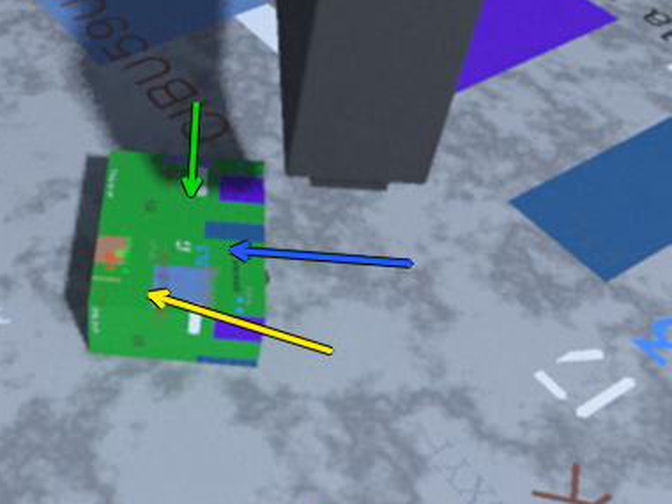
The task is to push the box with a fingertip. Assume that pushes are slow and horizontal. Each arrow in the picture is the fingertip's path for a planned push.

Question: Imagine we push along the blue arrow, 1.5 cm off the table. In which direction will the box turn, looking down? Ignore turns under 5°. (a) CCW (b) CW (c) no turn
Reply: c
